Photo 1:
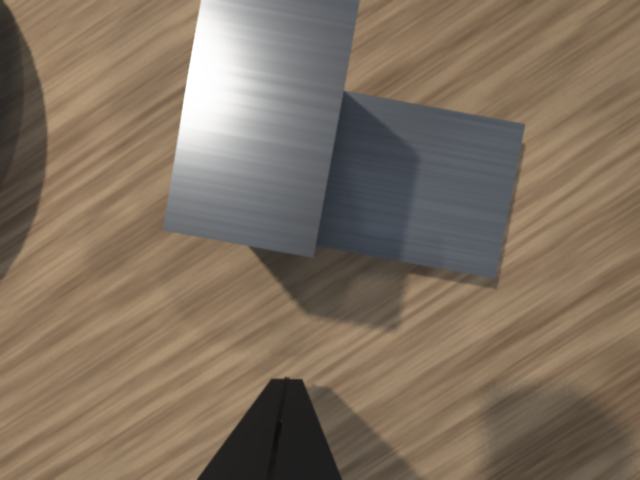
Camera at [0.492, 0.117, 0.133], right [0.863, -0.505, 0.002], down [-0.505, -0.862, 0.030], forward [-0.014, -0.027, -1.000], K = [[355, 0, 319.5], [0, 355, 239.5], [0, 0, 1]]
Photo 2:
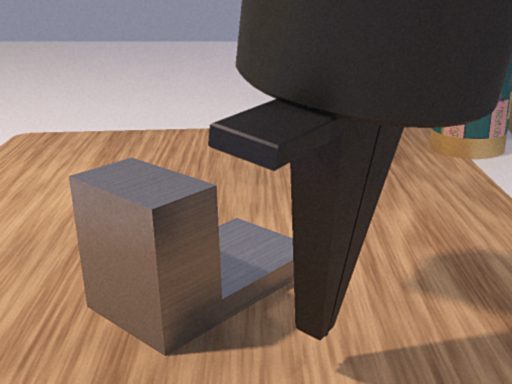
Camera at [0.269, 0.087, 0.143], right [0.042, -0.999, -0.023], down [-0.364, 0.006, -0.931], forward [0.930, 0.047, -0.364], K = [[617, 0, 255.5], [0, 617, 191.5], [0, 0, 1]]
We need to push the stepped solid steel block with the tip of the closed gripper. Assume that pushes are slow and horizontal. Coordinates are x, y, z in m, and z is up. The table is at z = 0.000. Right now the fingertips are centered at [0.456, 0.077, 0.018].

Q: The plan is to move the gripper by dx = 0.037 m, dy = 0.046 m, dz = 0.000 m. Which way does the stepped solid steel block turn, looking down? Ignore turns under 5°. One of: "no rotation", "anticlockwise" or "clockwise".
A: no rotation
